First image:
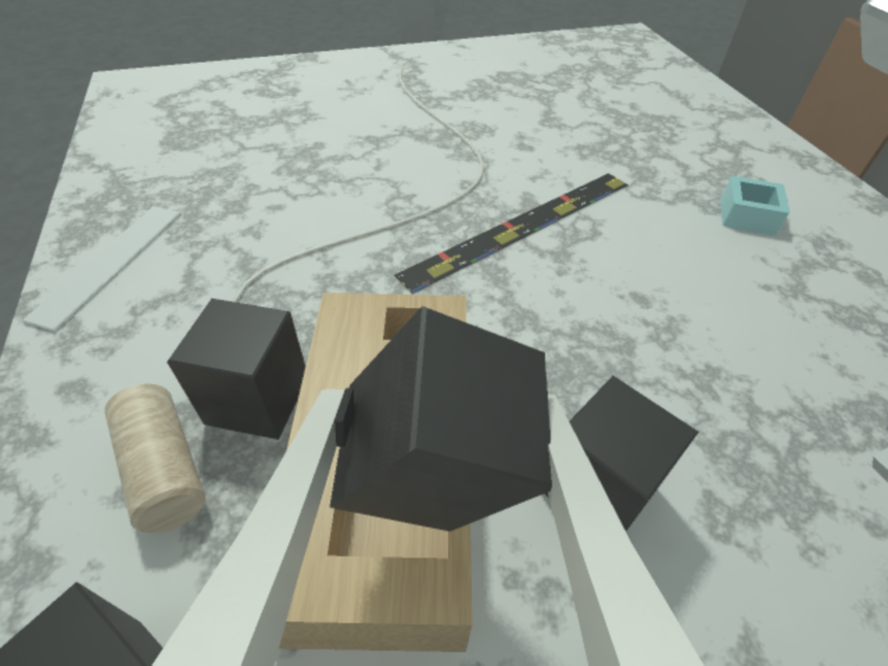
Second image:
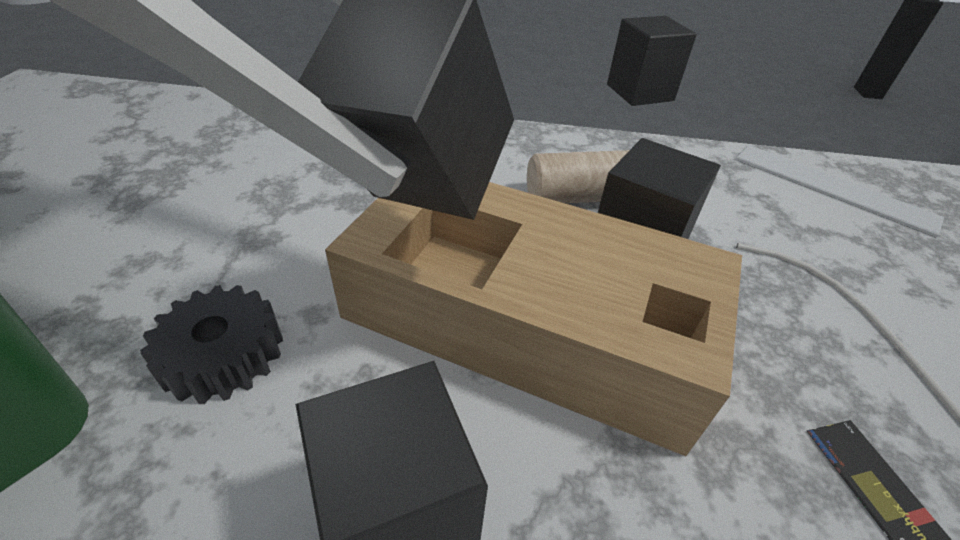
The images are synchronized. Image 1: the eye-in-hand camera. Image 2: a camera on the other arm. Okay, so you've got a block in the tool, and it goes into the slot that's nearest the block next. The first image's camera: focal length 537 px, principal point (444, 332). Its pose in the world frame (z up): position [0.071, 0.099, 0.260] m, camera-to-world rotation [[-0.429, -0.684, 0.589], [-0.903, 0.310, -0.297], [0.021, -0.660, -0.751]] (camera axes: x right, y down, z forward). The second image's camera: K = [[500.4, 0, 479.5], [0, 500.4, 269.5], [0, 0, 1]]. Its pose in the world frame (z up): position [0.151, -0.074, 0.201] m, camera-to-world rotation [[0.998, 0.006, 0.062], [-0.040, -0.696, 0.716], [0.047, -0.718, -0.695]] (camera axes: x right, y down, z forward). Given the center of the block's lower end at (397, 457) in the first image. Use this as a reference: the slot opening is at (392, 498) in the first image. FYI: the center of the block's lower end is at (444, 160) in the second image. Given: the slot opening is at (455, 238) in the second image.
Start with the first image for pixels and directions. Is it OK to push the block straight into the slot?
No. Swing the block's top 27.0 deg left and 12.9 deg away from the camera, pivoting on its leading end. Move the block 2.9 mm left and 3.5 mm away from the camera. Then slide it straight in.

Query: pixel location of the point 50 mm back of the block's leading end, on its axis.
(487, 394)

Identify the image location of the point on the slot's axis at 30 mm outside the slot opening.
(388, 458)

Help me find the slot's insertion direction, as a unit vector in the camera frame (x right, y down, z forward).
[-0.02, 0.66, 0.75]

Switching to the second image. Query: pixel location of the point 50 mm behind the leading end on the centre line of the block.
(379, 48)

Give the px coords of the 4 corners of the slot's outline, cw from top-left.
(432, 196), (522, 224), (482, 289), (381, 254)

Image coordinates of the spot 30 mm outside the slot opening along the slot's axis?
(456, 173)

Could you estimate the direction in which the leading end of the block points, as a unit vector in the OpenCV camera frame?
[0.26, 0.36, 0.89]

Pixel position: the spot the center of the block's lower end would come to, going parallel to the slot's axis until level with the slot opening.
(444, 241)

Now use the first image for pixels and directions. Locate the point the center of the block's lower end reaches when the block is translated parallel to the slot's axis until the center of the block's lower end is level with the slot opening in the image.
(401, 506)

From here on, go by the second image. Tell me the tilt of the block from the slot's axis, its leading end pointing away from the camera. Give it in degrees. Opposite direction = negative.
23.6

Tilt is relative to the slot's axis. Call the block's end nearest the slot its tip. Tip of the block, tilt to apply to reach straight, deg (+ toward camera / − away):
23.6°
